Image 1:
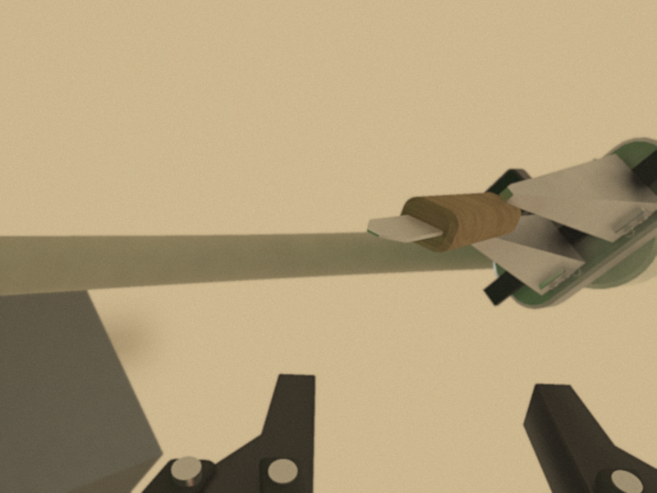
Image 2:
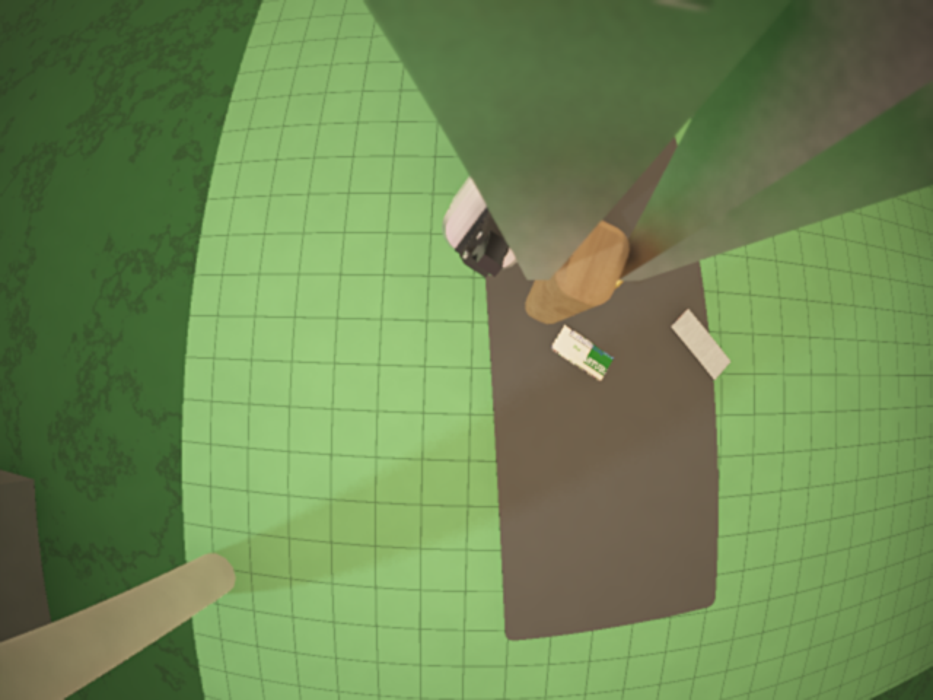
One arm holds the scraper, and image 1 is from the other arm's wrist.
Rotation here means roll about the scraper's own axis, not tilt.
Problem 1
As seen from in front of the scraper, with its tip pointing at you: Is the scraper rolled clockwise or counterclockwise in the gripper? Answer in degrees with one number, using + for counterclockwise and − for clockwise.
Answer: 25.5
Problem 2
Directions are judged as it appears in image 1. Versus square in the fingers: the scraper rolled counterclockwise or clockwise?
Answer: counterclockwise
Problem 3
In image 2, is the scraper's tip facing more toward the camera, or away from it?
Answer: away
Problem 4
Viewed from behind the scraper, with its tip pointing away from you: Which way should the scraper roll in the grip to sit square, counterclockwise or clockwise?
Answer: counterclockwise
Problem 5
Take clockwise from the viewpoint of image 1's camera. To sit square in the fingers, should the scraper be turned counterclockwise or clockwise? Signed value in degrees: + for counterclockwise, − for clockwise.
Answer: -25.5
